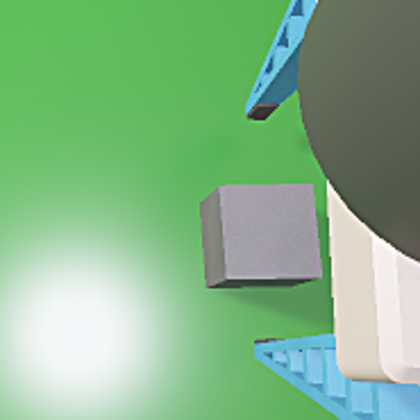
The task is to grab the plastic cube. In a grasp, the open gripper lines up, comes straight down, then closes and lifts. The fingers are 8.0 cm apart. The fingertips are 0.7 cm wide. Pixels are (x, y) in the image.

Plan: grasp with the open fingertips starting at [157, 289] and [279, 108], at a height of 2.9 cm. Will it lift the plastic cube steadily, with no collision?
No.
